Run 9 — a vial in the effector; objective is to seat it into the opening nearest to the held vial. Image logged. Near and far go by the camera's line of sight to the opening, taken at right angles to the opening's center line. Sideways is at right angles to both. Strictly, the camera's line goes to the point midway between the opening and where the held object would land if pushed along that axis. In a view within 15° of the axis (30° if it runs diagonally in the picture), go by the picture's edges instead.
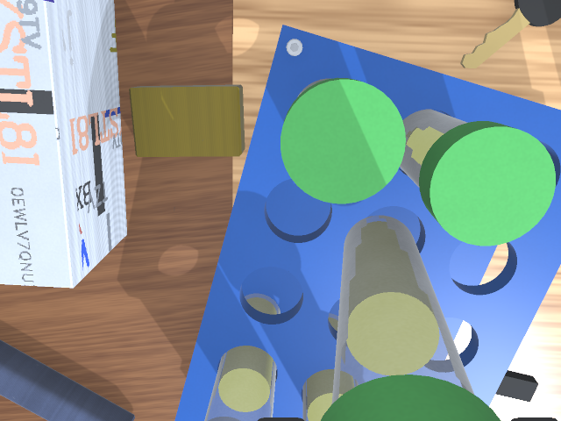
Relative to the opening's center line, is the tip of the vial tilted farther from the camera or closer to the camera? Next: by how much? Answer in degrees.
5° farther
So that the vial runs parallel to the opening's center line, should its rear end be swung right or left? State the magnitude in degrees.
4° right
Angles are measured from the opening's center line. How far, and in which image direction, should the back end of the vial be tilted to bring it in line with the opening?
4° to the right
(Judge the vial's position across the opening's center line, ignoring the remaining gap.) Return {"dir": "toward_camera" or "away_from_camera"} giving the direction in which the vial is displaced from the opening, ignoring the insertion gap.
{"dir": "toward_camera"}
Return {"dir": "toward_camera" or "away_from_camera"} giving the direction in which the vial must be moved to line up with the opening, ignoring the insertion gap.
{"dir": "away_from_camera"}
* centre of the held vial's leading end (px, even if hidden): x=379, y=248
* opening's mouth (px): x=391, y=238
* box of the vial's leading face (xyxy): [347, 217, 411, 277]
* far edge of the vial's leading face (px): x=391, y=275
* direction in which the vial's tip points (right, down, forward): [0.15, -0.24, 0.96]
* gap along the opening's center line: 15.6 mm
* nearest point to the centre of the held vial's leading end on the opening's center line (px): x=400, y=255
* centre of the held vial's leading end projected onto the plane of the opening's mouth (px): x=372, y=231
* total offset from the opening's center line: 7.2 mm
